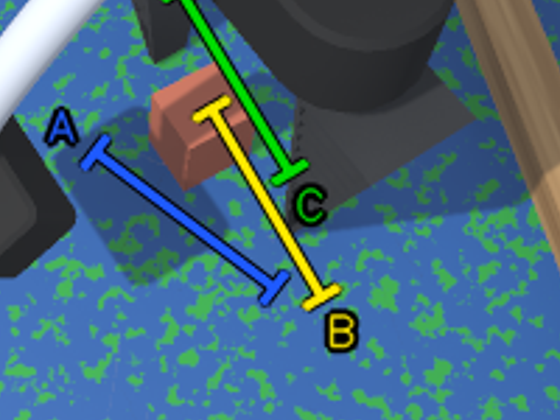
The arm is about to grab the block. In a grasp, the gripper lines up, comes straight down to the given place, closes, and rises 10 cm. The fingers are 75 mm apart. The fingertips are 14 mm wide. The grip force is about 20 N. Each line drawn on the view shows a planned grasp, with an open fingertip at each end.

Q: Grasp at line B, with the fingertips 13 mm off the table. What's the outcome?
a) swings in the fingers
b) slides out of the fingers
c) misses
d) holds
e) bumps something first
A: e
